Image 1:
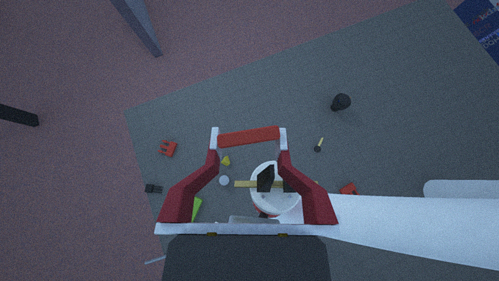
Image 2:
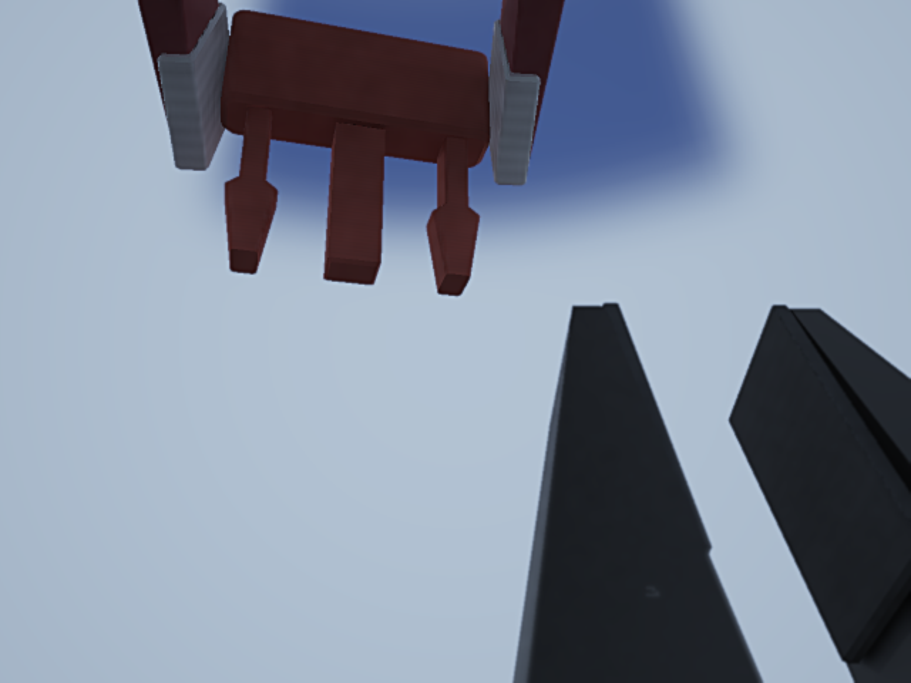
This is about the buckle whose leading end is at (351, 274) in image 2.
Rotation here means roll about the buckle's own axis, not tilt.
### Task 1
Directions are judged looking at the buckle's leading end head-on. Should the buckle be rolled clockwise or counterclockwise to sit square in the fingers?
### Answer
counterclockwise
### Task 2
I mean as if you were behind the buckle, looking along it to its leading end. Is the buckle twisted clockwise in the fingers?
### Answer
no
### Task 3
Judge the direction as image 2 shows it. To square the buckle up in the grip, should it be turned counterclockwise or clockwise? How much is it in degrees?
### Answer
10° counterclockwise
